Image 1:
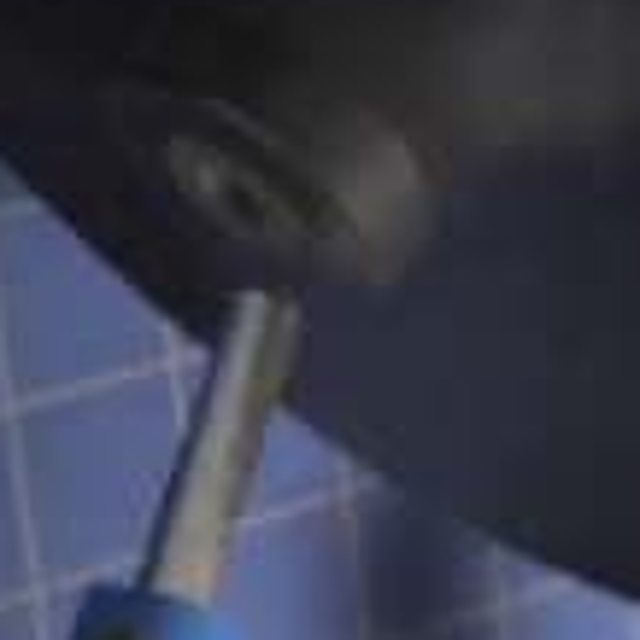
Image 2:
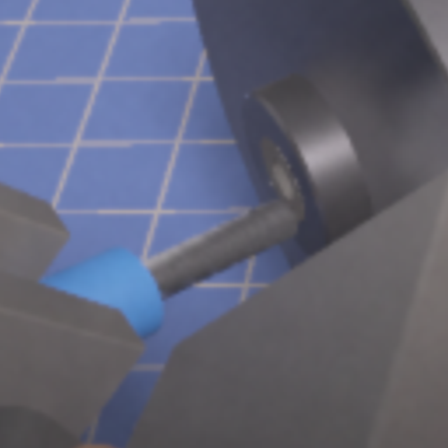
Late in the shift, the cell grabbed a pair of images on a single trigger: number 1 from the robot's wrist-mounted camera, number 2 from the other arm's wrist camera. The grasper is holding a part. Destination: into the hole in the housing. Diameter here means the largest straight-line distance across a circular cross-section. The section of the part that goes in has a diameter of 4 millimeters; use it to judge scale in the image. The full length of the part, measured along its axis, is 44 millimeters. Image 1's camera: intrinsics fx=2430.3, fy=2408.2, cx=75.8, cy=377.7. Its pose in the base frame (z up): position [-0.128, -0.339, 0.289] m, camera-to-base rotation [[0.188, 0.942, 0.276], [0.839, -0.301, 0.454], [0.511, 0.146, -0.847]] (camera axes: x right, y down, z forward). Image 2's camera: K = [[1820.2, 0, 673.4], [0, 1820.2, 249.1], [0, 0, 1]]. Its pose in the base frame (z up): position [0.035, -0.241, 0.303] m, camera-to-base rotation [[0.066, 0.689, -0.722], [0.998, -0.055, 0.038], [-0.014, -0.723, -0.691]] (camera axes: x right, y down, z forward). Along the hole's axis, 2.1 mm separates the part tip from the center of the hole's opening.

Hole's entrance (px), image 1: (232, 196)
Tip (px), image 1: (270, 296)
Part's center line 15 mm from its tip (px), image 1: (184, 559)
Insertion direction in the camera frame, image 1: [0.62, -0.74, 0.25]
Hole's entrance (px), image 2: (283, 179)
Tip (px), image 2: (287, 215)
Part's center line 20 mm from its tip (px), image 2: (113, 300)
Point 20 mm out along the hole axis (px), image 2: (88, 262)
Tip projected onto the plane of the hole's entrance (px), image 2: (307, 207)
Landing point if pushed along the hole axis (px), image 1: (294, 267)
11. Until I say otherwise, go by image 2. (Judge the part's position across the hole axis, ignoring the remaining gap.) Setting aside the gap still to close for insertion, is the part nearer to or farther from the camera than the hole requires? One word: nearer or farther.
nearer
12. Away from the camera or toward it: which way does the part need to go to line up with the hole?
away
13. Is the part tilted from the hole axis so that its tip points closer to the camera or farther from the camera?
Farther
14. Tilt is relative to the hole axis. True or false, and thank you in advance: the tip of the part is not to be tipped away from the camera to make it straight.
True
